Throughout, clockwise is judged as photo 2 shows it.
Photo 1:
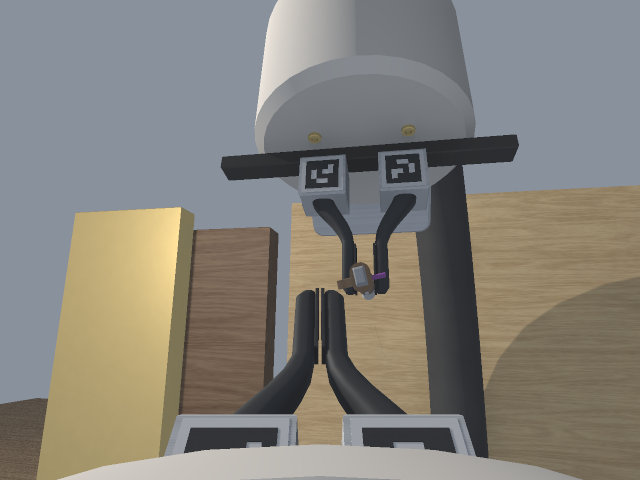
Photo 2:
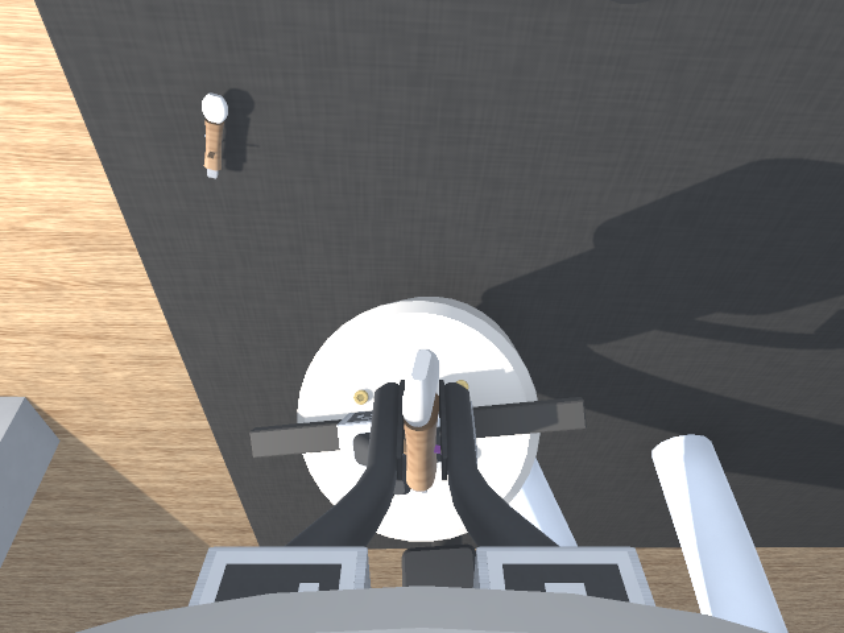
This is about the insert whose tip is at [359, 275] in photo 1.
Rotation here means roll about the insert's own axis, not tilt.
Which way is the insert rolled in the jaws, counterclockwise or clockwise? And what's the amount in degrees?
clockwise, 11 deg
